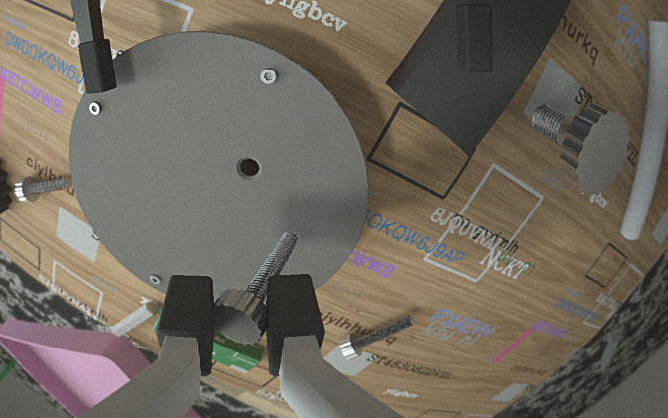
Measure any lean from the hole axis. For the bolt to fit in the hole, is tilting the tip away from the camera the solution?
Yes

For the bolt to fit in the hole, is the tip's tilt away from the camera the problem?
No

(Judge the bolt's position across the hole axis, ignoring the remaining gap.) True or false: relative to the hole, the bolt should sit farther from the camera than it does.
False

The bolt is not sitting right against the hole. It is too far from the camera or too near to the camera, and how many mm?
Too far from the camera, by 16.4 mm.

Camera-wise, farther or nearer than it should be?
Farther

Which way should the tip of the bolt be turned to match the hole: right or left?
Left

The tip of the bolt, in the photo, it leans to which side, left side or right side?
right

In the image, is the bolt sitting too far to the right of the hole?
Yes

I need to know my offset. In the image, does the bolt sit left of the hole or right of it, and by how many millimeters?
Right of it, 18.8 mm
